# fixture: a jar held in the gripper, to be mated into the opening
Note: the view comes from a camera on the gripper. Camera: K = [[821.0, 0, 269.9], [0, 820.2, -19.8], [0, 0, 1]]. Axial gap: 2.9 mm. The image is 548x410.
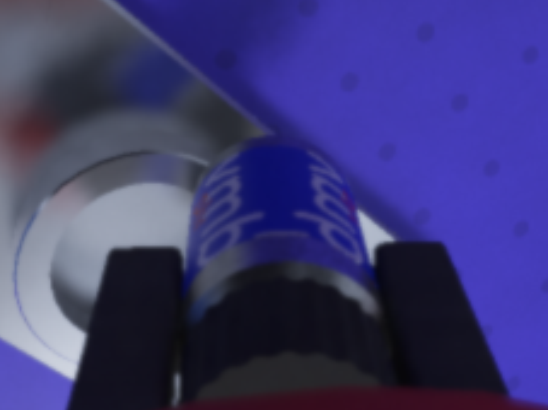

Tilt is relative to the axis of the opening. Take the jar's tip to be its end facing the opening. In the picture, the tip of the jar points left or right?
right

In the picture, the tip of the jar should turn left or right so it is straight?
left

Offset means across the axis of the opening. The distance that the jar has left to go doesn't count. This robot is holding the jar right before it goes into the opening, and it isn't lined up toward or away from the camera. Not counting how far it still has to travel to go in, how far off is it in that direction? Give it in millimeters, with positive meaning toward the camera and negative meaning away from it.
+1.4 mm
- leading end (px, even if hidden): (272, 203)
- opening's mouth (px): (141, 264)
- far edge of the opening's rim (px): (173, 330)
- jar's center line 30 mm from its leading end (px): (282, 331)
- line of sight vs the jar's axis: 30 degrees
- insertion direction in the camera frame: [-0.30, -0.23, 0.93]
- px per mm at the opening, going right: 6.7
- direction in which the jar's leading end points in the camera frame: [-0.04, -0.25, 0.97]
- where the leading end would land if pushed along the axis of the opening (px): (266, 194)
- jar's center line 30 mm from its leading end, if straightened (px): (346, 322)
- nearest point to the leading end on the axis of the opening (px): (144, 275)
